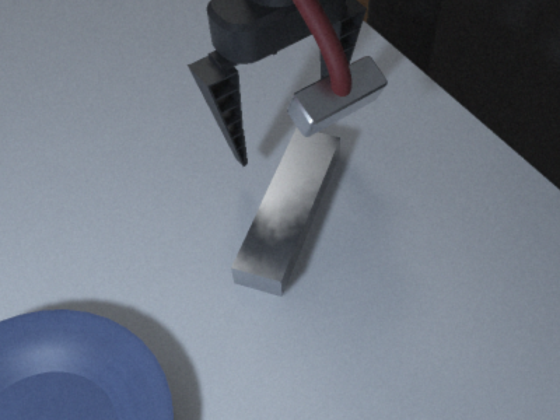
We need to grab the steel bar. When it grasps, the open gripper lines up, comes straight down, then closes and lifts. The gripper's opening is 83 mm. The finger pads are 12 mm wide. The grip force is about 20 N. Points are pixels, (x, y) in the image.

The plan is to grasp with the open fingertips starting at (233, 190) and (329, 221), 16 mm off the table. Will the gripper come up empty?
No.
